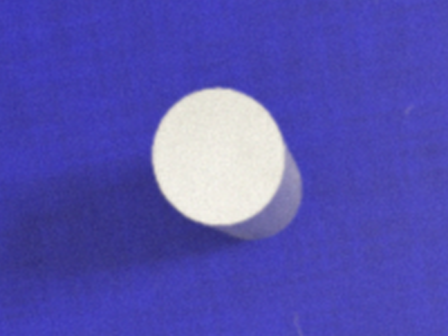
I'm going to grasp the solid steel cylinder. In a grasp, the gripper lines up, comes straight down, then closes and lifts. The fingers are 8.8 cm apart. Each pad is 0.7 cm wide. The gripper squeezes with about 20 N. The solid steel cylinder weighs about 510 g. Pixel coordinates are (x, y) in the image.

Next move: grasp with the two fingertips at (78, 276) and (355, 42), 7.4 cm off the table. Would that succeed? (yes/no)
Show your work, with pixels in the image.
Way in: clear.
The fingers overlap it by 1.9 cm from their tips.
Width at the pads: 2.9 cm
Once gripped, the pads press on it head-on.
Weight: about 510 g
Center of mass: (237, 175), 0.3 cm horizontally from the middle of where it's gripped
The pads can hold that.
Answer: yes
